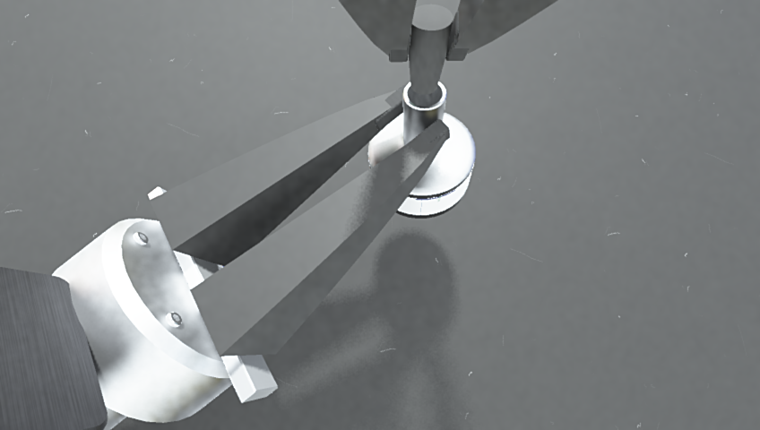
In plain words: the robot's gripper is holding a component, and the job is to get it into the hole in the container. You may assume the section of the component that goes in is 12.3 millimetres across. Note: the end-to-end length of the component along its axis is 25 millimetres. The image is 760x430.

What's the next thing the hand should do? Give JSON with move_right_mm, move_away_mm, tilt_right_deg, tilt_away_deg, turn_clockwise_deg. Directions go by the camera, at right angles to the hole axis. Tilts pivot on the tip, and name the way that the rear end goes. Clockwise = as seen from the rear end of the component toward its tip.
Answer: {"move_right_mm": 0.4, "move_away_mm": -1.5, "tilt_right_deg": -2, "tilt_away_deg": -3, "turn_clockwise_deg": 0}

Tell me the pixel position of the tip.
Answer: (424,84)

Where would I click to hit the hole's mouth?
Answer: (424,92)

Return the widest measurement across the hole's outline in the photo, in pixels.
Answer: 36 px

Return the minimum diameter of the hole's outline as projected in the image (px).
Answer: 27 px

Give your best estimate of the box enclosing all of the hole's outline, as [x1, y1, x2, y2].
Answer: [406, 79, 443, 106]

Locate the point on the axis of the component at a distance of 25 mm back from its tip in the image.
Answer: (430,18)

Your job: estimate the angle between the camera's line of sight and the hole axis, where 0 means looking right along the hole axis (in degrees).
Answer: 45 deg

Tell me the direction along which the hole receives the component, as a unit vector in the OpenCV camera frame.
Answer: [0.06, 0.46, 0.89]

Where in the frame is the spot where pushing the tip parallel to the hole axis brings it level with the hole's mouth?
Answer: (423,89)
